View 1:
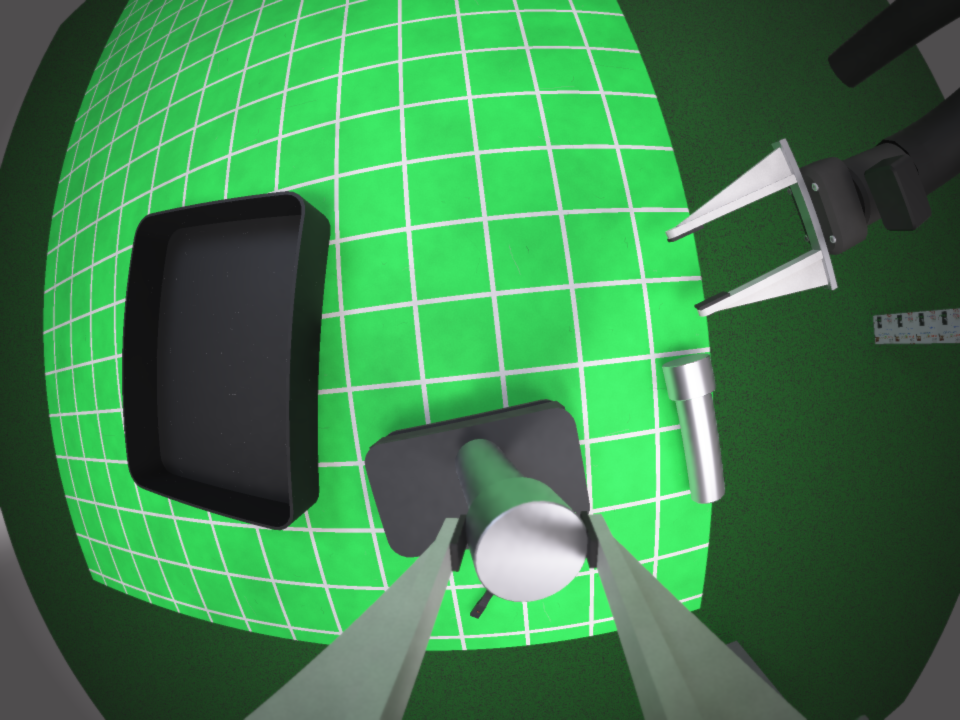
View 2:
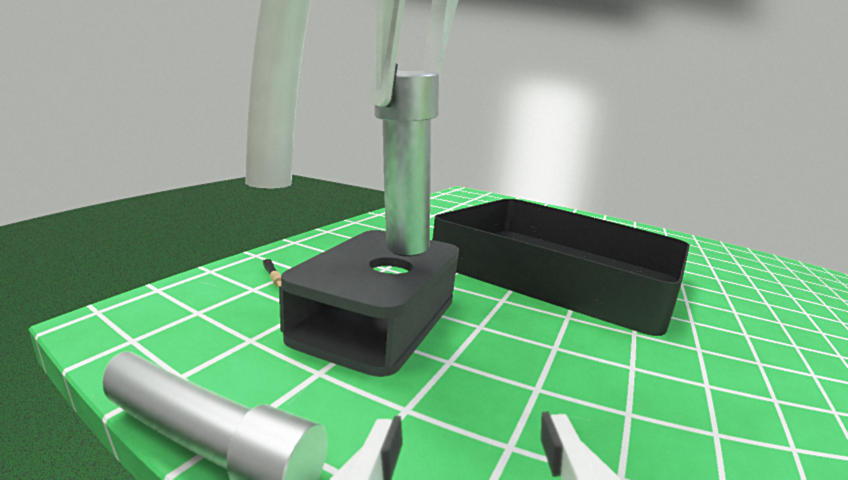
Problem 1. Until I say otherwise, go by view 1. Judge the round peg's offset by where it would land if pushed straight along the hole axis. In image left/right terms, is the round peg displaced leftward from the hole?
Yes

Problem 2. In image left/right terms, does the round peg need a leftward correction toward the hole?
No

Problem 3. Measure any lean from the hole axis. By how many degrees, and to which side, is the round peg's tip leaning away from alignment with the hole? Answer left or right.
10 degrees, left

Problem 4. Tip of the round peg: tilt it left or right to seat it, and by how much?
Right by 10°

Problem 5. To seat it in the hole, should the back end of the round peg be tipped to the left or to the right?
left

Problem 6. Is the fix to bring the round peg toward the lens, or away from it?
Away from the lens, 10.7 mm.

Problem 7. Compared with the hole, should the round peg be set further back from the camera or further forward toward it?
Further back
